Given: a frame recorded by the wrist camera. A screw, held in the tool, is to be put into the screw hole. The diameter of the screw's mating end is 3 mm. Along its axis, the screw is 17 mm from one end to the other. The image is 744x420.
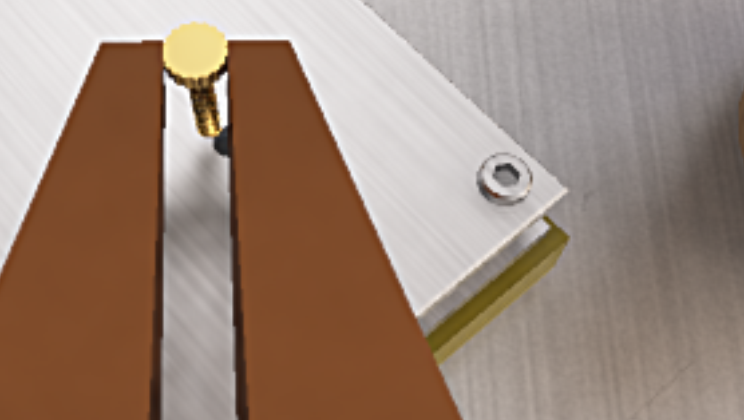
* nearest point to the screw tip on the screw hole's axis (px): (230, 127)
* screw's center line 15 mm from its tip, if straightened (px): (209, 55)
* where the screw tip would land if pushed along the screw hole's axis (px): (208, 141)
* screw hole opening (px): (230, 141)
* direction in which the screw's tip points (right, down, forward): [0.08, 0.49, 0.87]
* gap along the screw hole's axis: 3.3 mm
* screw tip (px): (208, 127)
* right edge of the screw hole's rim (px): (248, 141)
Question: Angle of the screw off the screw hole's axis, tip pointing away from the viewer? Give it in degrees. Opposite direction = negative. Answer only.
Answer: +0.9
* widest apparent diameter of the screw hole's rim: 36 px
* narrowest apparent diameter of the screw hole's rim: 31 px
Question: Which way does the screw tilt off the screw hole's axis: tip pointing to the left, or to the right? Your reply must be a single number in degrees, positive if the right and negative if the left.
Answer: +5.4
